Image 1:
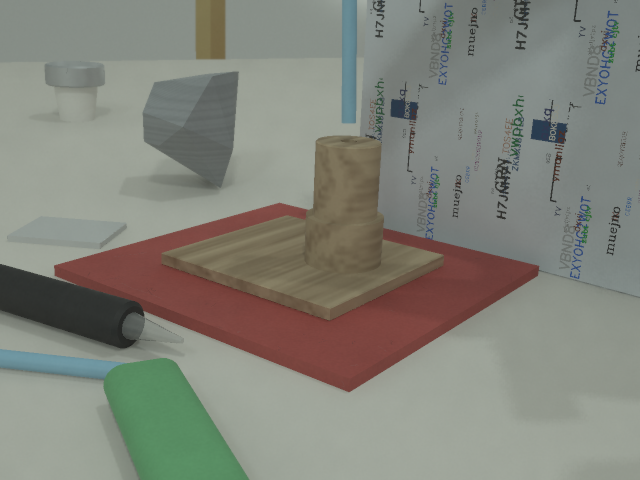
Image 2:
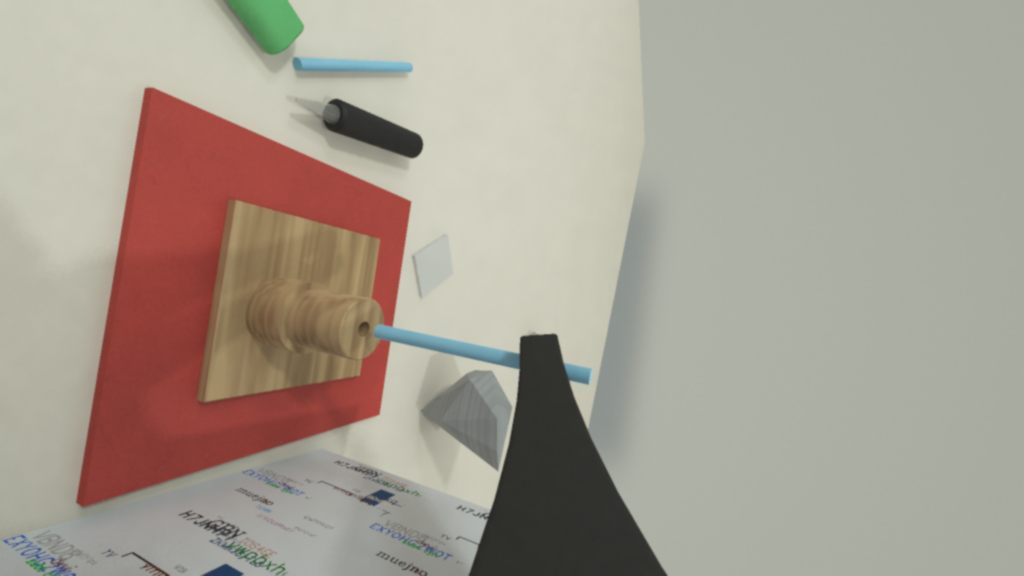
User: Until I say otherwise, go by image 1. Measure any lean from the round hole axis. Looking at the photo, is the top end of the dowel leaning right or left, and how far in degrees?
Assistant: Left, 3°

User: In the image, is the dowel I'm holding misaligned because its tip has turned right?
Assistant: Yes

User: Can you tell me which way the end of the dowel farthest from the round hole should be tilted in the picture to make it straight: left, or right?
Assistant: Right

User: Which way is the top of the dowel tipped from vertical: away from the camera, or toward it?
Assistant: away
